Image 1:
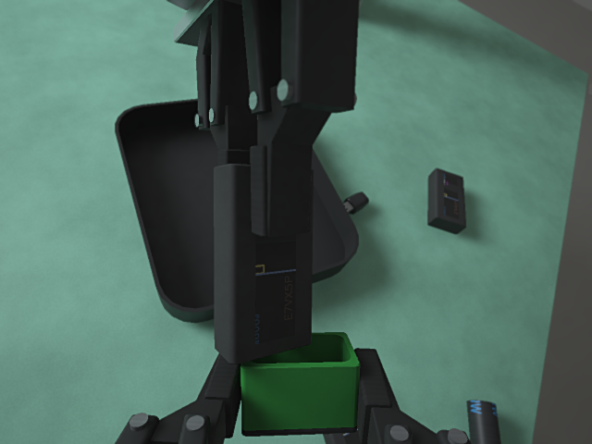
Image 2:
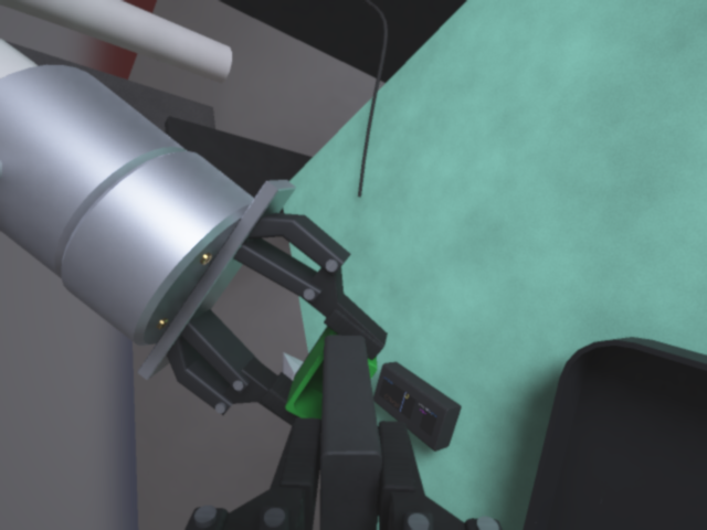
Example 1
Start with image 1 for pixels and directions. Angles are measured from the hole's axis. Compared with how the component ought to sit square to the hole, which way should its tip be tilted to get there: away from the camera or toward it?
Away from the camera
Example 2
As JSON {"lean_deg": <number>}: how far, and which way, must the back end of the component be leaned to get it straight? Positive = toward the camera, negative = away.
{"lean_deg": 4.9}
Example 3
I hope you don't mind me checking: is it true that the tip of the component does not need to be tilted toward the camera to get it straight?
Yes
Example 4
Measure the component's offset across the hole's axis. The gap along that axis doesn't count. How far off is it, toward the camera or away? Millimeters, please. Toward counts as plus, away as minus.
+1.2 mm
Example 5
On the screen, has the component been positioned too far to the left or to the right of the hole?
It has been positioned too far to the left.
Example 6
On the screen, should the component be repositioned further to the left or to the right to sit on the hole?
It should be repositioned further to the right.
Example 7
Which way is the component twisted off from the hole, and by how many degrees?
Counterclockwise, 29.6°
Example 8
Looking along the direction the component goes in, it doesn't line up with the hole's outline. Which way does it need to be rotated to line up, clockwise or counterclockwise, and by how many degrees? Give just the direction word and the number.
clockwise 29.6
